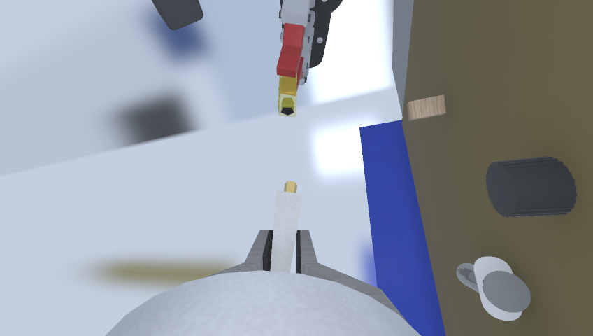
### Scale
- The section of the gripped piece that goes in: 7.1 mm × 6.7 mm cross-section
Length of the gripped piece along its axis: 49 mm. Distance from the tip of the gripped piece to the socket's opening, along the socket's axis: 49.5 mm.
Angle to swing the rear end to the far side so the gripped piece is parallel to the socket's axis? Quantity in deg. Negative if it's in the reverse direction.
+4.4

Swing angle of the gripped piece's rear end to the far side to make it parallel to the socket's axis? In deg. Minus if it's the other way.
+4.4

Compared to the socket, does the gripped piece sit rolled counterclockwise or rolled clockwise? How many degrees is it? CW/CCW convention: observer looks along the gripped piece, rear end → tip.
Hard to tell from this view: somewhere between 17.0° clockwise and 18.0° counterclockwise. A closer look or another angle would help.
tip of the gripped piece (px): (291, 183)
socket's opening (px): (287, 111)
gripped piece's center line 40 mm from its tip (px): (281, 259)
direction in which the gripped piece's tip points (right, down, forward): [0.11, -0.89, 0.44]
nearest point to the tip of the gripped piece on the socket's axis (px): (284, 183)
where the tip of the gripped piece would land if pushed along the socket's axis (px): (293, 110)
